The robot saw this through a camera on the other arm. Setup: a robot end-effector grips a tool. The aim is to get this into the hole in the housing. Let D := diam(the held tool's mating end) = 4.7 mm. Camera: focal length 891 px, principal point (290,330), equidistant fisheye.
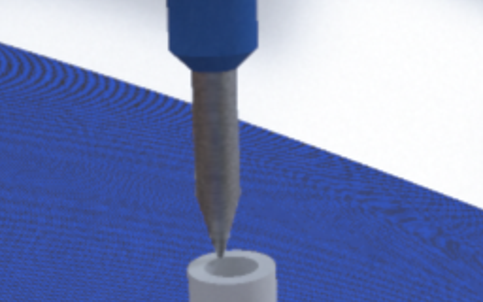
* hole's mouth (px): (231,266)
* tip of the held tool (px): (220,256)
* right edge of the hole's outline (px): (258,265)
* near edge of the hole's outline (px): (232,277)
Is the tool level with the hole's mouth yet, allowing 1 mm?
yes
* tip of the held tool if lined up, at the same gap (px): (231,265)
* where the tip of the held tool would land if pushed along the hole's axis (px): (220,257)
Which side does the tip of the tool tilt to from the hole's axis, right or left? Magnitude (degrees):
0.9 degrees left
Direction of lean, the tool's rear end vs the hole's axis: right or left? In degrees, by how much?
0.9 degrees right
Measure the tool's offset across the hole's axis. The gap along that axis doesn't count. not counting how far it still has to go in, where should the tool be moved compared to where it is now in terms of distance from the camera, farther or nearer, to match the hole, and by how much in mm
nearer, 2.7 mm
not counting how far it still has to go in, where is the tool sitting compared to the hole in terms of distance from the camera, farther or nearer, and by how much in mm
farther, 2.7 mm
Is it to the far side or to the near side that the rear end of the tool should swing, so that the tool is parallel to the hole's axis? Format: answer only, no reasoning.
far side
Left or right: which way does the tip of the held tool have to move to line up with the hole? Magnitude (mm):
1.1 mm right
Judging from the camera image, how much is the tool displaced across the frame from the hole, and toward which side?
1.1 mm toward the left
